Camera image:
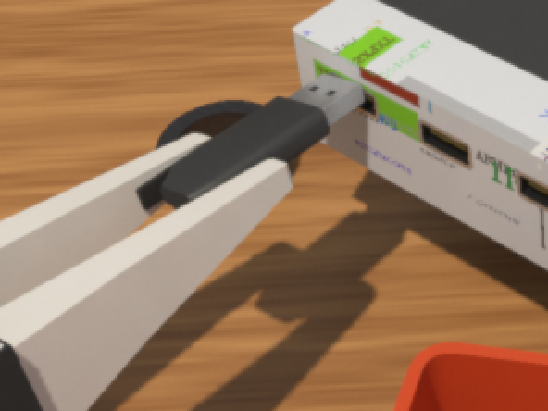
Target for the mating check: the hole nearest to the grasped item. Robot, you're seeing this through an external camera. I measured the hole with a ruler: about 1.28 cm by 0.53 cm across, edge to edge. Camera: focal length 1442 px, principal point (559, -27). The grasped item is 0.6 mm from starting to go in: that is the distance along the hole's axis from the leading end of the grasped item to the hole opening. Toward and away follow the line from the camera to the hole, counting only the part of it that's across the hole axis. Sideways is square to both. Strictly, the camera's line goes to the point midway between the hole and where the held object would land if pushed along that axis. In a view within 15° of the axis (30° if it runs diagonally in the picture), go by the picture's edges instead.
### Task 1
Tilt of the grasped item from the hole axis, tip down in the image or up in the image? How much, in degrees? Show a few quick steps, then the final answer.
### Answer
Tip at (344, 86)
30 mm back along its center line: (237, 159)
If it were straight, that would be at (237, 162)
The difference has a component of 2.4 px up in the image
At about 5.01 px/mm, that's 2.4 / 5.01 = 0.5 mm
Its back end leans asin(0.5 / 30) = 1° that way, so its tip points down in the image
So: down, 1 degree

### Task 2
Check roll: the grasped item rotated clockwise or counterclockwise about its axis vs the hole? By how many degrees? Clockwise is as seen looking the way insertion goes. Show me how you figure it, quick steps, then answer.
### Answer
Across its tip, its midline runs from (341, 77) to (347, 96)
Matched to the hole, that would run from (343, 78) to (345, 95)
So it's rolled about 13° counterclockwise
So: counterclockwise, 13 degrees

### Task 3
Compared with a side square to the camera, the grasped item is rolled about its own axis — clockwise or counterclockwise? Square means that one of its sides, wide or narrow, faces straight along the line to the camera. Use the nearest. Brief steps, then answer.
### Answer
Across its tip, its midline runs from (341, 77) to (347, 96)
Square to the camera, that would run from (338, 78) to (350, 95)
So it's rolled about 31° clockwise
So: clockwise

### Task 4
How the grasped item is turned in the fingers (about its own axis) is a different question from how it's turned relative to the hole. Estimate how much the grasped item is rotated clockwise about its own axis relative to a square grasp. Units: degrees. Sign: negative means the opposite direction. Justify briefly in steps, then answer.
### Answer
Across its tip, its midline runs from (341, 77) to (347, 96)
Square in the fingers, that would run from (341, 77) to (347, 96)
So it's rolled about 0°
So: 0

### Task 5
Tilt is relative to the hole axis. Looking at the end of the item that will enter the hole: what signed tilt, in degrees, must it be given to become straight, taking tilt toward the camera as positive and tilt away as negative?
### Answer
2°

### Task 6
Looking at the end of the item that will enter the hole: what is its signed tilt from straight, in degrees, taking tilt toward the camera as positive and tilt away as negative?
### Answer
-2°

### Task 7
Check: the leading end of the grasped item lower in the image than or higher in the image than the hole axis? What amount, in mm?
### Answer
higher, 2.7 mm

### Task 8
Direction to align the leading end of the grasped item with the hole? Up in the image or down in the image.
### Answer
down
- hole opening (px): (353, 95)
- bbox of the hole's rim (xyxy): [331, 75, 376, 116]
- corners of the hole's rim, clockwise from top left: (331, 75), (374, 97), (376, 116), (334, 94)
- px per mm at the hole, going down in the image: 4.7
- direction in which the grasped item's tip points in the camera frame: [0.61, -0.43, 0.66]
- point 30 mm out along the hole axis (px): (247, 172)
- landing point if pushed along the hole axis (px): (346, 85)
